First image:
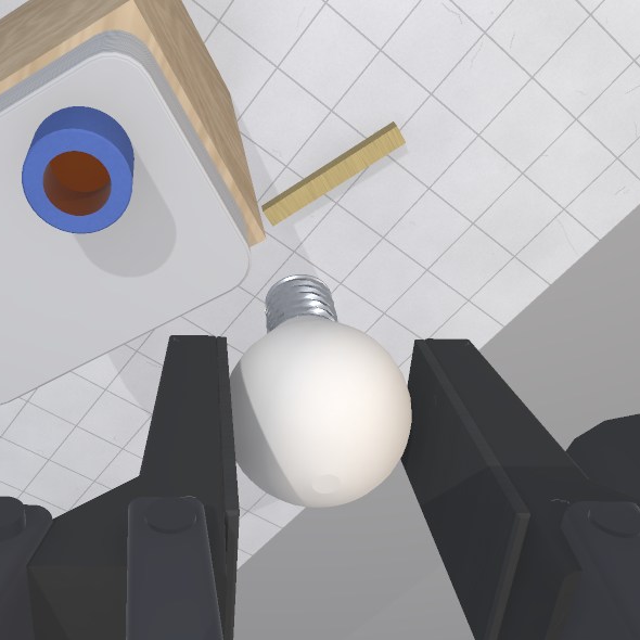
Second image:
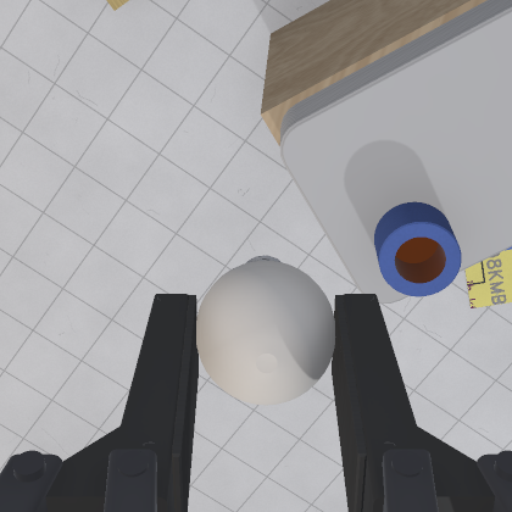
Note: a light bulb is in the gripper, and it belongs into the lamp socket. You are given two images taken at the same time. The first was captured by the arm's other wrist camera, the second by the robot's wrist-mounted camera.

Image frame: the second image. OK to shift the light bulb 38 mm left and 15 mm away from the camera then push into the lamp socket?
No. That move goes the wrong way. Swing the light bulb's back end 3.3 degrees left and 5.2 degrees away from the camera, pivoting on its leading end. Move the light bulb 38 mm right and 15 mm away from the camera. Then slide it straight in.
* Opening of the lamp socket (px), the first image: (77, 184)
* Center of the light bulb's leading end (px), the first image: (298, 300)
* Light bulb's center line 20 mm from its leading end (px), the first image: (310, 378)
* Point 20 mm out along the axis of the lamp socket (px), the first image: (67, 229)
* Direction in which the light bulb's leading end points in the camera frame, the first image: [-0.01, -0.67, 0.74]
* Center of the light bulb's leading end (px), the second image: (263, 279)
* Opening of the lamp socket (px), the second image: (420, 260)
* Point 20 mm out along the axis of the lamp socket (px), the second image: (432, 297)
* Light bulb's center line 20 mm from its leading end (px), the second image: (265, 315)
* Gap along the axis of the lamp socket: 30 mm
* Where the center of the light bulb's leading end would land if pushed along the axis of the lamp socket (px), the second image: (267, 226)
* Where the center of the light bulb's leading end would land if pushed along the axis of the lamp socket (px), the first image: (277, 225)
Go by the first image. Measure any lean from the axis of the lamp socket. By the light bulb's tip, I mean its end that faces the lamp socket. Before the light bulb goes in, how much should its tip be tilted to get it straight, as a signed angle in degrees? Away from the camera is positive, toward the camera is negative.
+5.6°
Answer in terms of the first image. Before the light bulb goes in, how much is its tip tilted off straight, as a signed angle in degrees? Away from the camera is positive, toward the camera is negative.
-5.6°
